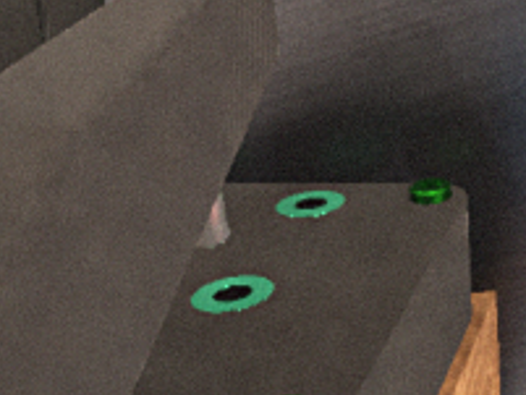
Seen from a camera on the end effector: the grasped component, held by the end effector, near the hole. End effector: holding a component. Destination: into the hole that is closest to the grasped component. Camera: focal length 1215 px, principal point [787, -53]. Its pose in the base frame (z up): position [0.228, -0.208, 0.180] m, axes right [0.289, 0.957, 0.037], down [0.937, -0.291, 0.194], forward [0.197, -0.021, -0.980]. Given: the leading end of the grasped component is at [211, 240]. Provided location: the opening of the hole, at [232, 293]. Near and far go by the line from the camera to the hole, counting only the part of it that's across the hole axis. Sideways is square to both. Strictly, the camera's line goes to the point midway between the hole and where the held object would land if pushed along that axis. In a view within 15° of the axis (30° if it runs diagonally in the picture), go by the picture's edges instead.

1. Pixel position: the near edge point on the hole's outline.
[233, 301]

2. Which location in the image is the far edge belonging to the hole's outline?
[232, 285]

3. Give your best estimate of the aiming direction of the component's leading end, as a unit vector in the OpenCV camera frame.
[-0.01, 0.93, 0.38]

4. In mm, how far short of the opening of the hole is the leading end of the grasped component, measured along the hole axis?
9.0 mm

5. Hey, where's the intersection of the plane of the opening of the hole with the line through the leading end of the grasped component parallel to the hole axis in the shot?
[217, 309]

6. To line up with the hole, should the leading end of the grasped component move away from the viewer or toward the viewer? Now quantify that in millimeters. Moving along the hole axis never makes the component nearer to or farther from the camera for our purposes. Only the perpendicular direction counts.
away, 3.7 mm

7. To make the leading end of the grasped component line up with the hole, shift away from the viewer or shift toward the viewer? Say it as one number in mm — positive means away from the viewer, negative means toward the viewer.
3.7

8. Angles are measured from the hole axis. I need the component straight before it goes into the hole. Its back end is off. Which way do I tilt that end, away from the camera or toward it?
Away from the camera.

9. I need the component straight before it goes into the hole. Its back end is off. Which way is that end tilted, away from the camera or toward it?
Toward the camera.

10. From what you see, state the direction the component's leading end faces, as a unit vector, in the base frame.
[0.94, -0.29, -0.19]

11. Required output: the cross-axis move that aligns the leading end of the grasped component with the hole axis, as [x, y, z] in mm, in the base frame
[0.0, 0.1, -4.1]

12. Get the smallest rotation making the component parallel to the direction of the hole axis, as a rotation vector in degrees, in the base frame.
[-3, -10, 0]

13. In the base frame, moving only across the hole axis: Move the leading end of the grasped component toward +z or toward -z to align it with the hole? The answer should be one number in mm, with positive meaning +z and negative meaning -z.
-4.1

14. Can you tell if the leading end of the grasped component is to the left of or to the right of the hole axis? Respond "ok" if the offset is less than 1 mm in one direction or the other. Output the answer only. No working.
left
